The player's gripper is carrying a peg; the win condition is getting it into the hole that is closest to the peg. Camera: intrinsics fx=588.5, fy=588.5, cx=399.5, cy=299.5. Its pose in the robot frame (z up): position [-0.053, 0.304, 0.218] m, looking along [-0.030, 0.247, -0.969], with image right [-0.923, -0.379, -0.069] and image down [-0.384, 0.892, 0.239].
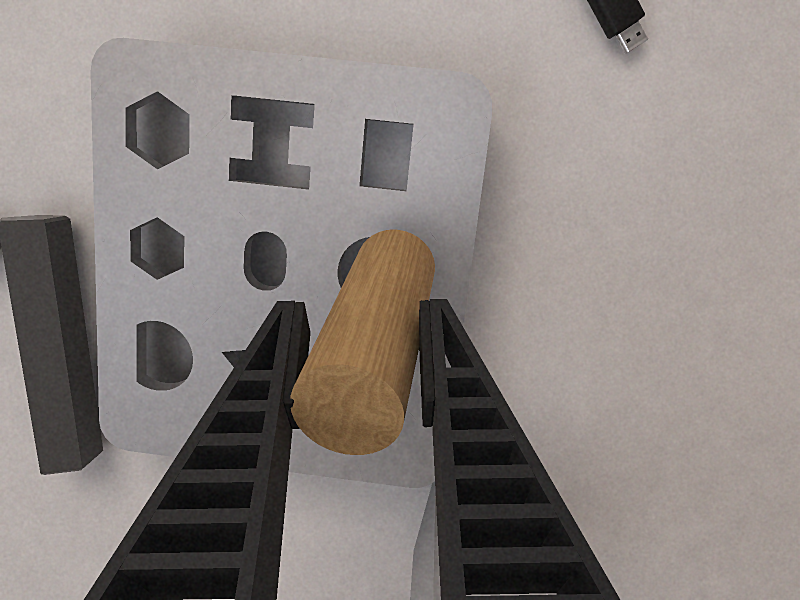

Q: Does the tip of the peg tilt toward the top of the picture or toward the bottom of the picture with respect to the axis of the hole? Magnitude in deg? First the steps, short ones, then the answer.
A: Tip at (395,266)
50 mm back along its center line: (364,359)
If it were straight, that would be at (379,306)
The difference has a component of 56.0 px toward the bottom of the picture
At about 4.09 px/mm, that's 56.0 / 4.09 = 13.7 mm
Its tail end leans asin(13.7 / 50) = 16° that way, so its tip points toward the top of the picture
So: up, 16°
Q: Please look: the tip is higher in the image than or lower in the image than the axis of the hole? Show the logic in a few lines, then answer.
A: Tip at (395,266), hole at (374,274)
Gap along the axis ≈ 10.6 mm
Pushed straight in, it lands at (398,260)
Its miss has a component of 14.4 px toward the top of the picture
Scale that way ≈ 2.98 px/mm
Offset = 14.4 / 2.98 = 4.8 mm
So: higher
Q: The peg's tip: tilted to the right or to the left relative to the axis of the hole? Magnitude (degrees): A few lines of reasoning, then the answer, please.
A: Tip at (395,266)
50 mm back along its center line: (364,359)
If it were straight, that would be at (379,306)
The difference has a component of 16.6 px to the left
At about 4.25 px/mm, that's 16.6 / 4.25 = 3.9 mm
Its tail end leans asin(3.9 / 50) = 4° that way, so its tip points to the right
So: right, 4°
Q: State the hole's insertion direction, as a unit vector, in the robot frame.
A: [0.00, 0.00, -1.00]
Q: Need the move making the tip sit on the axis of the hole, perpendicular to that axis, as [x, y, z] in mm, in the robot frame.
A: [5.4, 7.4, 0.0]
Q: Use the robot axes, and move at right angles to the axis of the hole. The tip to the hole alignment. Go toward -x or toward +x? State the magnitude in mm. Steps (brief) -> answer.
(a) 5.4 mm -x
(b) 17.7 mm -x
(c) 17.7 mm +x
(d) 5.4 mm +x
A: Move to the right ≈ -7.8 mm, along [-0.92, -0.38, 0.00]
Move toward the bottom of the picture ≈ 4.8 mm, along [-0.38, 0.92, 0.00]
x: -7.8 × -0.92 + 4.8 × -0.38 = 5.4 mm
So: d
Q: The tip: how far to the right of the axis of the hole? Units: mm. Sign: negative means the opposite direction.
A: +7.8
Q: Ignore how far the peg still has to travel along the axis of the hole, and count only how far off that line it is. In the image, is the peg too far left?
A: No
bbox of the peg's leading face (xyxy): [357, 229, 435, 300]
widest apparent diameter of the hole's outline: 75 px
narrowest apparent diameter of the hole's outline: 73 px
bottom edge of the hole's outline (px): (375,310)
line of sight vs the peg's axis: 28°
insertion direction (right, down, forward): [0.07, -0.24, 0.97]
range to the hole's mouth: 19.6 cm
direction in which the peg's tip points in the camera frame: [0.14, -0.49, 0.86]
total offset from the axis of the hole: 9.2 mm
